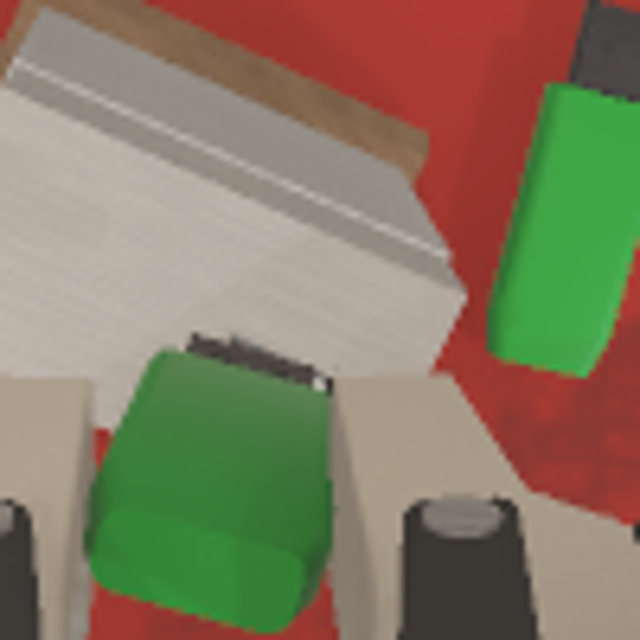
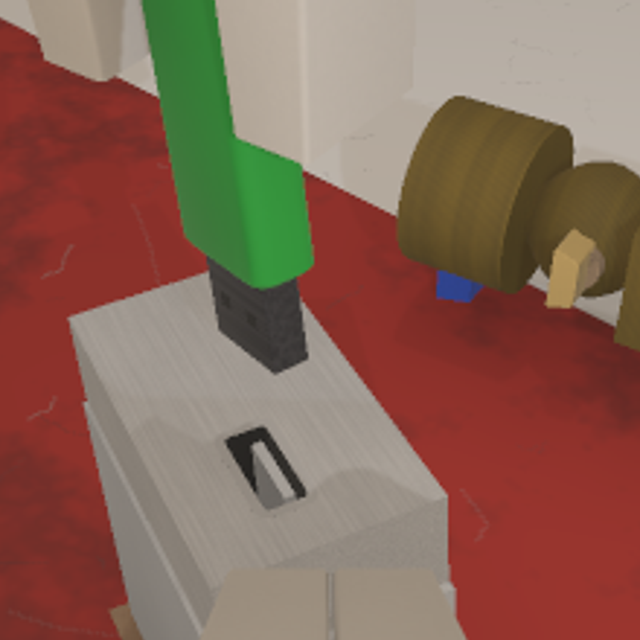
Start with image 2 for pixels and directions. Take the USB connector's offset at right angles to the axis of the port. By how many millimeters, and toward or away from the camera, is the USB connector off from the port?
6.3 mm away from the camera.

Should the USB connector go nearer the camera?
Yes

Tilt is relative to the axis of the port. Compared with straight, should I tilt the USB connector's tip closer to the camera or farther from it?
Farther from the camera.

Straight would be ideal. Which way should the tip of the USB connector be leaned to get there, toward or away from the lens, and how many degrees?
Away from the lens, 7°

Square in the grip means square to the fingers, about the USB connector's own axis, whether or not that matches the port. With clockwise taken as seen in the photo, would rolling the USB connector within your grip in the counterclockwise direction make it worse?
No

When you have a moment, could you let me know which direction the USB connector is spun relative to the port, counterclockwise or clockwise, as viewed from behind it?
Counterclockwise

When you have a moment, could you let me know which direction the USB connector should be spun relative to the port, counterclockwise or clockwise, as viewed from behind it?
Clockwise

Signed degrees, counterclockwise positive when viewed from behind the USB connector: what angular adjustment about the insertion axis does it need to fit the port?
-10

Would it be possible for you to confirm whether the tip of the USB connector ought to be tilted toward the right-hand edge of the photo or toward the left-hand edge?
It ought to be tilted toward the left-hand edge.

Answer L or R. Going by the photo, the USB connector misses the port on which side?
R

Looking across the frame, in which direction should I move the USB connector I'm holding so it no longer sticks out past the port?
To the left.

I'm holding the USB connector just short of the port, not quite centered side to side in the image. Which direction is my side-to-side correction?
Leftward.
